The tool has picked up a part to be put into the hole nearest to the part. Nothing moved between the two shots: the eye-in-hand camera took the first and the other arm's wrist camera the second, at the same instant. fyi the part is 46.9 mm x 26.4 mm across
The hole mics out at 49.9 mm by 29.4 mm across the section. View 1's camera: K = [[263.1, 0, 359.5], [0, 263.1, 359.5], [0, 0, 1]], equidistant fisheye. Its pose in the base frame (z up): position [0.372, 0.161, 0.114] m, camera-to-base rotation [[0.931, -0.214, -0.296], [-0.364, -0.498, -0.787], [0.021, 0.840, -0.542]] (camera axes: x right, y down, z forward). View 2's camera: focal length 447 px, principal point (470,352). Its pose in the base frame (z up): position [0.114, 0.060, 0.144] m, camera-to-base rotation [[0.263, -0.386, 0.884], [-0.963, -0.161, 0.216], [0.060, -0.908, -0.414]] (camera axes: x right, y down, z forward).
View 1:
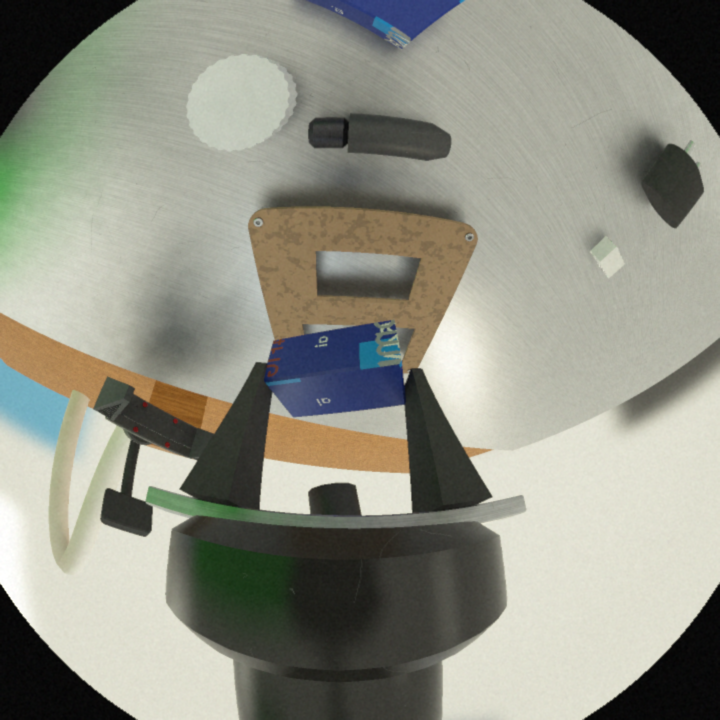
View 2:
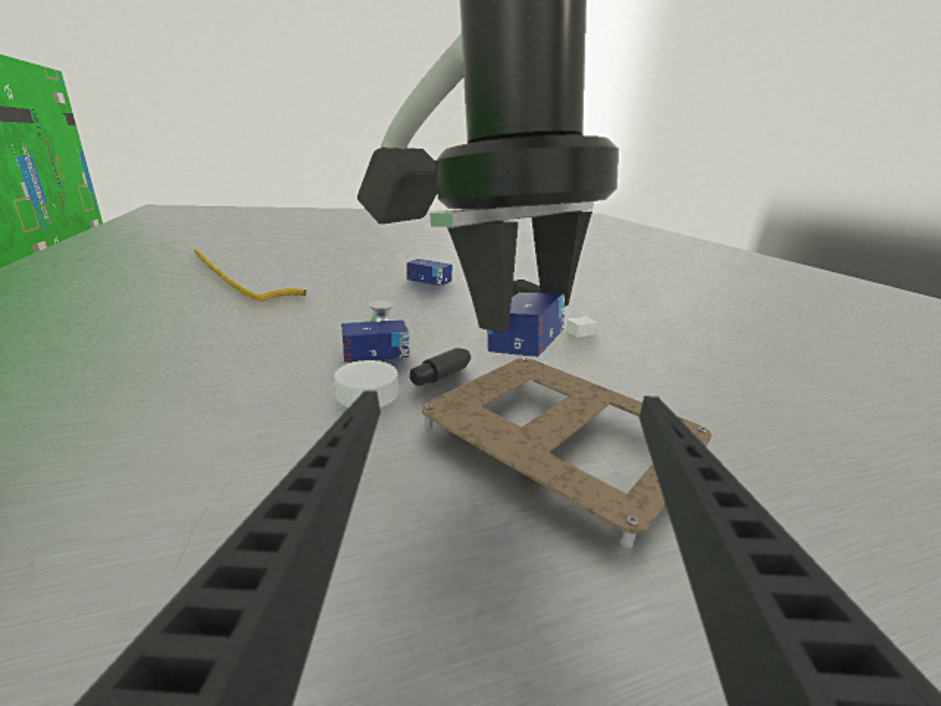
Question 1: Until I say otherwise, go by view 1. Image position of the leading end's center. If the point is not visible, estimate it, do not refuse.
(339,352)

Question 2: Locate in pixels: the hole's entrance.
(366,278)

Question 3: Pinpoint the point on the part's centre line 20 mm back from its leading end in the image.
(338,393)

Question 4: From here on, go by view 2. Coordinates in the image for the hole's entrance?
(526,398)

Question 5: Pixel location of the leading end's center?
(528,340)

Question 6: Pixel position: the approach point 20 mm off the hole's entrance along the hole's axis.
(530,368)

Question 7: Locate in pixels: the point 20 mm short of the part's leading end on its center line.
(527,303)

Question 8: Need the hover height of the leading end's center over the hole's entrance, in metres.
0.0421 m

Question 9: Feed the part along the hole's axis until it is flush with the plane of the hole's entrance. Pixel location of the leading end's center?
(520,408)

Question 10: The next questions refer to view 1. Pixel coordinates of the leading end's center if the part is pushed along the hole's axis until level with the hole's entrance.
(342,283)

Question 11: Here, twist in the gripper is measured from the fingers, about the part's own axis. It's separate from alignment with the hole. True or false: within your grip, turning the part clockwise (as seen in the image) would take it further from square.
False

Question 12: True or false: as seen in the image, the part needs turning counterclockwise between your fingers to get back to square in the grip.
False

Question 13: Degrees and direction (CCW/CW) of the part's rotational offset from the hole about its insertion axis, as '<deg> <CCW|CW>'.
16 CCW

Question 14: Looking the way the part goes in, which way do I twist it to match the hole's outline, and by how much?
Clockwise, 16°

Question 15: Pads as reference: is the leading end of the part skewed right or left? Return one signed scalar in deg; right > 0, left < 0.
0

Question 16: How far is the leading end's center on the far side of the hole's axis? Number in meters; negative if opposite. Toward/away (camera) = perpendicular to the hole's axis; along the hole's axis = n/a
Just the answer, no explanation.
0.0030

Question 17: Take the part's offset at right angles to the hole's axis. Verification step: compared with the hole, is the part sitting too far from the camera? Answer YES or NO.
YES

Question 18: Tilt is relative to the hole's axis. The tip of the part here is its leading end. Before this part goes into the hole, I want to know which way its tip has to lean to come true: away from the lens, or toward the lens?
Toward the lens

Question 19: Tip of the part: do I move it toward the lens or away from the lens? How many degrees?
Toward the lens, 8°
